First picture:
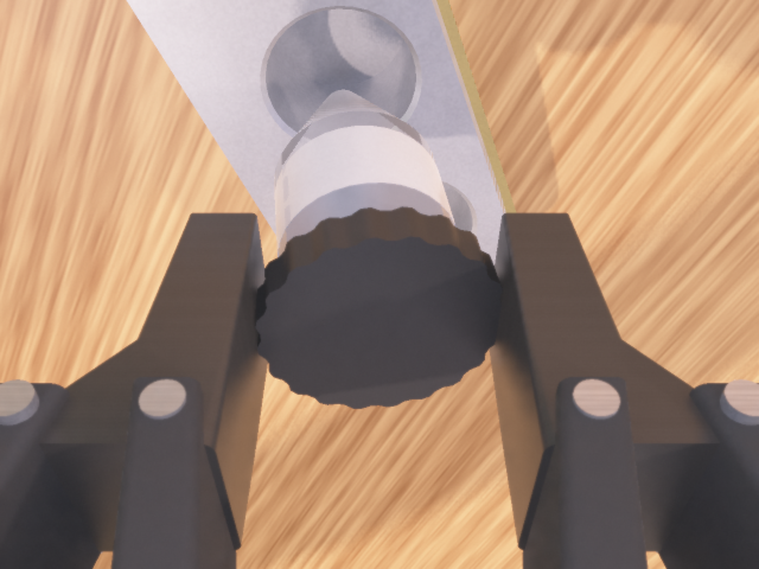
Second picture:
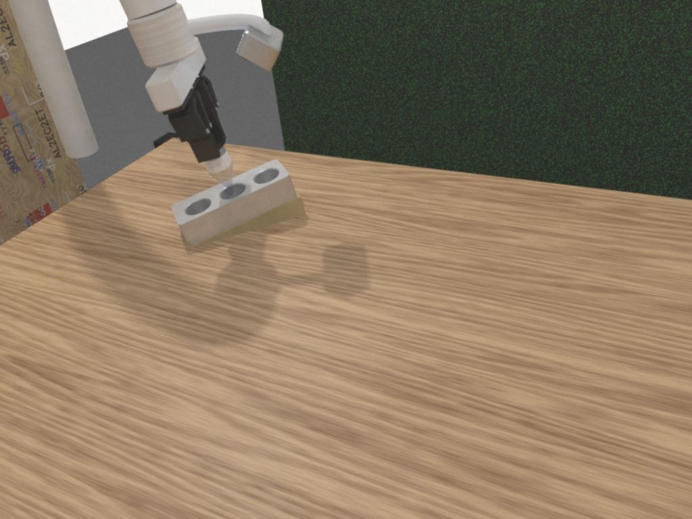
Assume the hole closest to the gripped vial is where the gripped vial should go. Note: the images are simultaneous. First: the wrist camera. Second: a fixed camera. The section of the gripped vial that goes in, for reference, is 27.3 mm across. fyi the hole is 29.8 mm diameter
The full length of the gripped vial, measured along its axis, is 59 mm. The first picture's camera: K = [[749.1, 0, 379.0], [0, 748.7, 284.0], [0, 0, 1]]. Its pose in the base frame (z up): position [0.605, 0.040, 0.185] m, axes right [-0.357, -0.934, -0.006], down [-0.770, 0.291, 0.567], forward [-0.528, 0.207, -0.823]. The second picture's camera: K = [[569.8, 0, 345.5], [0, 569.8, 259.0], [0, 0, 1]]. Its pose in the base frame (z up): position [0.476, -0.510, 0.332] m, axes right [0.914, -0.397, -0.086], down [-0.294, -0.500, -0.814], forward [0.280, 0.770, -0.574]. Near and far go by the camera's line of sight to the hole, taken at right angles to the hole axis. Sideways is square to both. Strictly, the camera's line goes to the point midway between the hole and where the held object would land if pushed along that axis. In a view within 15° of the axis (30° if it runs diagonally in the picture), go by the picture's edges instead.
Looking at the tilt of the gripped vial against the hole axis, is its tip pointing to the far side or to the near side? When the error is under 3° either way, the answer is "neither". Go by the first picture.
neither

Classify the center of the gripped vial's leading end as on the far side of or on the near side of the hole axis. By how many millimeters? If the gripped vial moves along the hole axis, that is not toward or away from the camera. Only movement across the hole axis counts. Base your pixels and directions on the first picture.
far side, 1 mm

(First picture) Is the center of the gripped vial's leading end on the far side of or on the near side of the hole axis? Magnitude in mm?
far side, 1 mm

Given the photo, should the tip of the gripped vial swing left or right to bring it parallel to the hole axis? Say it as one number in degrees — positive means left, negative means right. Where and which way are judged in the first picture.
-4
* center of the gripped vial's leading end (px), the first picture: (342, 105)
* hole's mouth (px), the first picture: (341, 84)
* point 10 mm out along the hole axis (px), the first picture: (342, 111)
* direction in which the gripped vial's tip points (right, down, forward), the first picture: [-0.13, -0.69, 0.71]
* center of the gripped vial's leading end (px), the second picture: (229, 186)
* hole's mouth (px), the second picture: (232, 190)
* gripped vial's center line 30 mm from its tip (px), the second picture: (218, 164)
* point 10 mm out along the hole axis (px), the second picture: (229, 183)
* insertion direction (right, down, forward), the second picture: [0.25, 0.75, 0.61]
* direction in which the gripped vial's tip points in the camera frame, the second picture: [0.24, 0.70, 0.67]
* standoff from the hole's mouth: 6 mm
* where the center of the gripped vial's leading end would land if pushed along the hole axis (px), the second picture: (231, 191)
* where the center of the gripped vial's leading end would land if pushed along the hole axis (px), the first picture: (341, 88)
